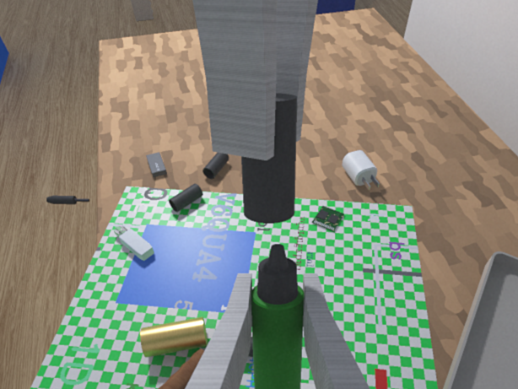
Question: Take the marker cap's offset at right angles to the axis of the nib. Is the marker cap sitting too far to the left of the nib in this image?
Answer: Yes

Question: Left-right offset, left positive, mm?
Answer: 2.9 mm

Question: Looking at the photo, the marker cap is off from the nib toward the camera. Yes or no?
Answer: No

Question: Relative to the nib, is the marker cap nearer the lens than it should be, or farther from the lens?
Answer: Farther

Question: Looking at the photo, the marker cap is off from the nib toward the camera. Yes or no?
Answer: No
